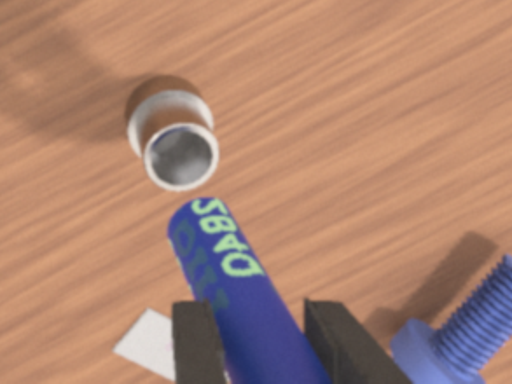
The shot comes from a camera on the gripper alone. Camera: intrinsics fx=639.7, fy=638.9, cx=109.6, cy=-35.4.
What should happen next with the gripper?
Swing the held peg's rear end 5.7° left and 4.4° closer to the camera, pivoting on its tip. Move the held peg 2 mm right and 5 mm closer to the camera. Then slide it straight in.
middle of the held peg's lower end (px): (199, 225)
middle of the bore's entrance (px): (182, 158)
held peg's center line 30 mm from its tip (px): (254, 333)
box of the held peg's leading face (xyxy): [166, 196, 231, 253]
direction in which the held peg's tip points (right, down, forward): [-0.22, -0.31, 0.92]
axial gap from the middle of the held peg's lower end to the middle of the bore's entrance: 20 mm
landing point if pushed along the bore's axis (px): (181, 174)
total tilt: 7.2°
